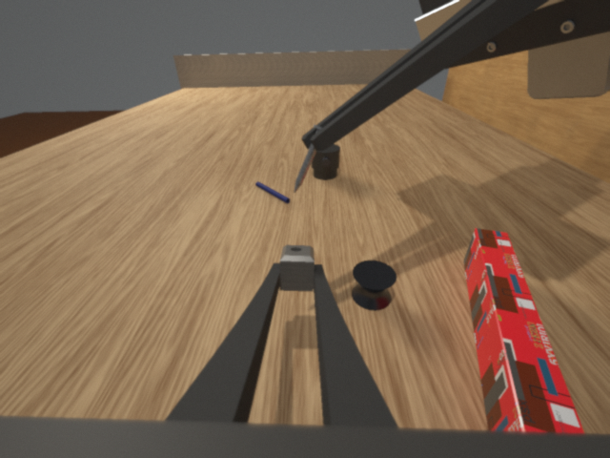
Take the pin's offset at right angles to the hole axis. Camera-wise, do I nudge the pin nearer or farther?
farther

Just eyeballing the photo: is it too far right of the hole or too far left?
It's too far left.

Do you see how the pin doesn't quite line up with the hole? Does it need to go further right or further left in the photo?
It needs to go further right.

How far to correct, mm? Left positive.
-1.3 mm

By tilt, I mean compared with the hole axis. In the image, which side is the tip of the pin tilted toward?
Left
